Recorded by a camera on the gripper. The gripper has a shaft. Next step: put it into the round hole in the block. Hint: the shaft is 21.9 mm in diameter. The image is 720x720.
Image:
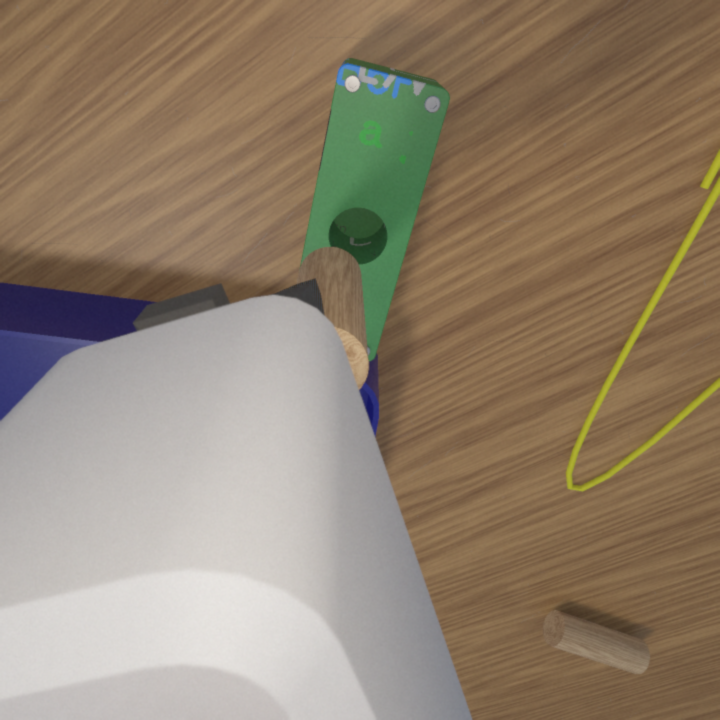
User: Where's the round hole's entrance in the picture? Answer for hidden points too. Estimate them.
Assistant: (357, 236)
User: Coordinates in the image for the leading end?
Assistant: (330, 277)
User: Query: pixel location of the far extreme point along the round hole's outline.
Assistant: (354, 264)
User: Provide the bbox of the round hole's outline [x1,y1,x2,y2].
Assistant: [328, 207, 387, 264]
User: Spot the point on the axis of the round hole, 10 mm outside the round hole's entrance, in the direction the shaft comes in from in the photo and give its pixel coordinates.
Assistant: (357, 245)
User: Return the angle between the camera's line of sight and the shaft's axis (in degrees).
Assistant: 19
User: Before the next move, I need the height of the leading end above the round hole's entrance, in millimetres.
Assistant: 24.3
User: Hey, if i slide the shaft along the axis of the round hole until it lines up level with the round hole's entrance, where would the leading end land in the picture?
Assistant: (333, 252)
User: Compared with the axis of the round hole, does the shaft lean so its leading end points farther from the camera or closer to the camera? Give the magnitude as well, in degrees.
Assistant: 4 deg farther
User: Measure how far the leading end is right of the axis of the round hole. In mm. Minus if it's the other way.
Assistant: -8.5
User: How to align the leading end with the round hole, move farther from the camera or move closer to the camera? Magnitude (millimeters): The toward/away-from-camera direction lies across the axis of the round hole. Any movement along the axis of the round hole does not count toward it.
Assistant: 7.4 mm closer
